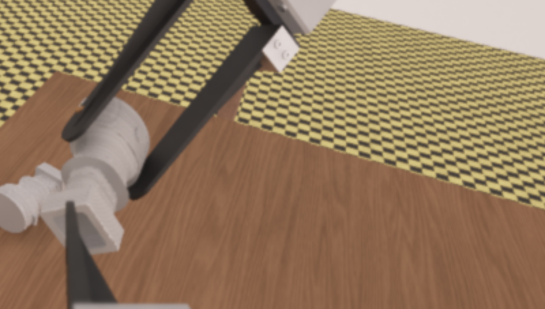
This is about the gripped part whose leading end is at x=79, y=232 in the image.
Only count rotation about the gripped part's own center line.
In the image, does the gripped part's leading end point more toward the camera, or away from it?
toward
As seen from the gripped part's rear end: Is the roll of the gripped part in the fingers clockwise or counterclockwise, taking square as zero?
counterclockwise
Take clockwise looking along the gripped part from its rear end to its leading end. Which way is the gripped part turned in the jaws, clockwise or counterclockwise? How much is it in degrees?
counterclockwise, 14°
